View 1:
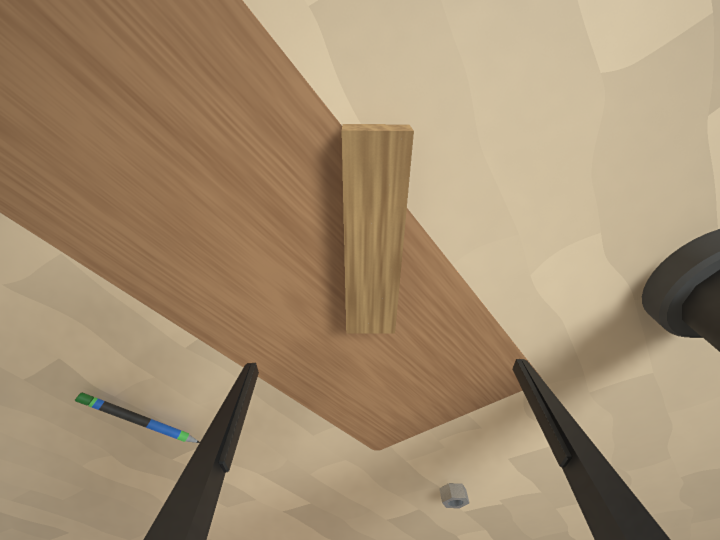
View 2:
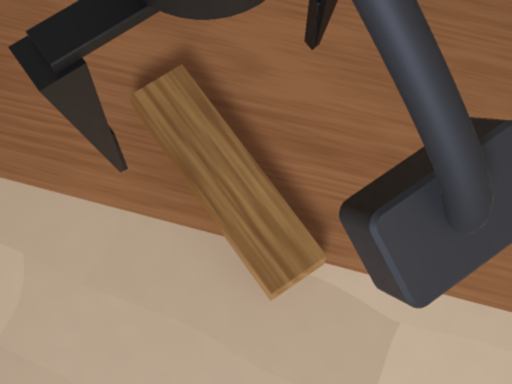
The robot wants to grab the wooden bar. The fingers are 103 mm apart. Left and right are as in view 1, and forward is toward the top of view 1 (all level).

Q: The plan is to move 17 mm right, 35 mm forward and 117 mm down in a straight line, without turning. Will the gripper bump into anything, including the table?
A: Yes.
